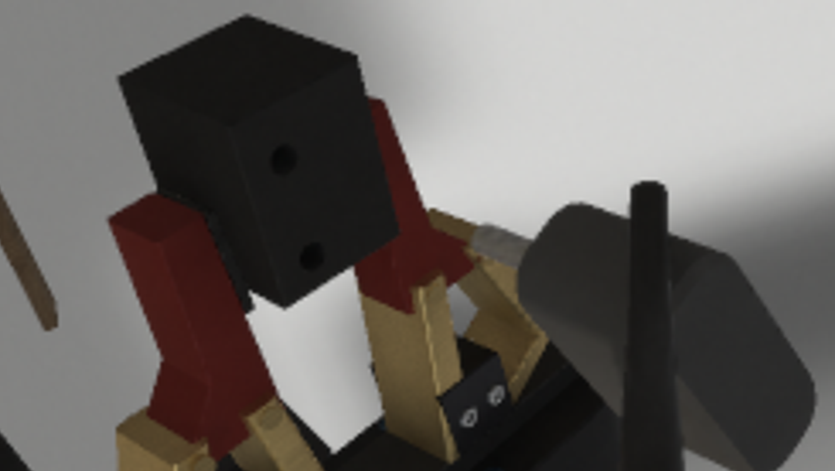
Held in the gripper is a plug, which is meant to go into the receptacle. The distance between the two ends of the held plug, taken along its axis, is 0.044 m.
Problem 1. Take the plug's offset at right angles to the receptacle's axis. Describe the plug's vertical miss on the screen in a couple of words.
Too far up
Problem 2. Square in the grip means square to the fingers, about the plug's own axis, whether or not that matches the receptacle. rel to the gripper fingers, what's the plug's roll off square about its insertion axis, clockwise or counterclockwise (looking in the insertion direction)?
counterclockwise
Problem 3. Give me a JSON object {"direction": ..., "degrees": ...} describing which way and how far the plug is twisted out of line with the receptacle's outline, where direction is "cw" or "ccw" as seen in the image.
{"direction": "ccw", "degrees": 24}
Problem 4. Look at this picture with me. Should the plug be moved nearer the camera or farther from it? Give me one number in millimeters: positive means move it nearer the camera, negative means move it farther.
-5.1 mm
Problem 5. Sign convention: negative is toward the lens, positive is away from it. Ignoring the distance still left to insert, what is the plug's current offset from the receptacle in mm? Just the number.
-5.1
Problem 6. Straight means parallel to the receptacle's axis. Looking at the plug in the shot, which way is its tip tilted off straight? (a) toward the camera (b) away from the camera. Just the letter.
b
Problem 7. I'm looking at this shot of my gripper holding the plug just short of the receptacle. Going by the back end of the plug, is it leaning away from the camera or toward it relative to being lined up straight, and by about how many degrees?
Toward the camera, 7°
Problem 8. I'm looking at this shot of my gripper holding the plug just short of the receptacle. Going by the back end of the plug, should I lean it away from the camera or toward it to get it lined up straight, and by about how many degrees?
Away from the camera, 7°
